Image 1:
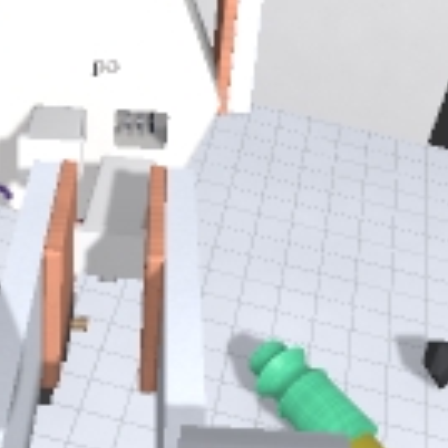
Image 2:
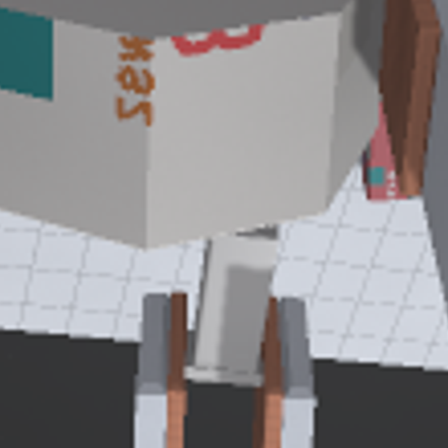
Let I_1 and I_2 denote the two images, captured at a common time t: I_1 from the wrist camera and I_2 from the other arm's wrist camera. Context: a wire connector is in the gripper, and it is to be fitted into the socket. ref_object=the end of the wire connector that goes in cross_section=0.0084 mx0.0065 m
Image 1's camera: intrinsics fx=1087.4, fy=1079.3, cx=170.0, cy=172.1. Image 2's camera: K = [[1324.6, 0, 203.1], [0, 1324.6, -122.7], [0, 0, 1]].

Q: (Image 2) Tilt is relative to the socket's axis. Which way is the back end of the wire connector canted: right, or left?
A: It's canted left.
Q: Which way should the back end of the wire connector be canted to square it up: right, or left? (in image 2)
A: It should be canted right.
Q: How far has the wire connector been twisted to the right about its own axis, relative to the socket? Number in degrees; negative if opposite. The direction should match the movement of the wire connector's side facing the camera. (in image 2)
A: 0
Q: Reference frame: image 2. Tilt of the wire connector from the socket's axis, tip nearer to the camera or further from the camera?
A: Nearer
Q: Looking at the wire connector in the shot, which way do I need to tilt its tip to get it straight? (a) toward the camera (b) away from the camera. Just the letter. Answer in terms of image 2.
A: b
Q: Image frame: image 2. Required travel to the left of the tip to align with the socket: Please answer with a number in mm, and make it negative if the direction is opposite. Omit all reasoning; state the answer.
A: -1
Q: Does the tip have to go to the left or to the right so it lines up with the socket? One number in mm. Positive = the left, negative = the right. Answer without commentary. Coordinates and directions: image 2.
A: -1
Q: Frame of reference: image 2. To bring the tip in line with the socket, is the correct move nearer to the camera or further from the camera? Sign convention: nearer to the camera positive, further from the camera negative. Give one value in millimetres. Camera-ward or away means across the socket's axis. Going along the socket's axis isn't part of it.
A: 1
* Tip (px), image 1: [128, 174]
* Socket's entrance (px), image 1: [140, 129]
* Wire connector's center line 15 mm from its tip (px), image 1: [116, 225]
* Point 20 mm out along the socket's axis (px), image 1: [137, 182]
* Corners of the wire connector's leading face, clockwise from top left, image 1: [102, 153], [157, 158], [154, 195], [101, 189]
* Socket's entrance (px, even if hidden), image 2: [263, 107]
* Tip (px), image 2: [245, 218]
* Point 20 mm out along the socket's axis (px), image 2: [255, 250]
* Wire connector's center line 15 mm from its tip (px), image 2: [230, 314]
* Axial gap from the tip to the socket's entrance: 16 mm
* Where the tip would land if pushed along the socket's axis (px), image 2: [251, 104]
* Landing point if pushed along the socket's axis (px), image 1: [132, 133]
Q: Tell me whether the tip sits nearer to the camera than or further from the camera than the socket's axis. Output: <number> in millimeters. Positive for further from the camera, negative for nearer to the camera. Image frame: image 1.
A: 1
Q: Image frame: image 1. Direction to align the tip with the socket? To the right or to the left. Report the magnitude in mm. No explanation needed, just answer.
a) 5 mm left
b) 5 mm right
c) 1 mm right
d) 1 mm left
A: c
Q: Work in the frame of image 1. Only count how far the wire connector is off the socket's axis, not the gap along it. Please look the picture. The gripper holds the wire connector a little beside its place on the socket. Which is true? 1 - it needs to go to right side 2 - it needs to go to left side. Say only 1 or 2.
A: 1
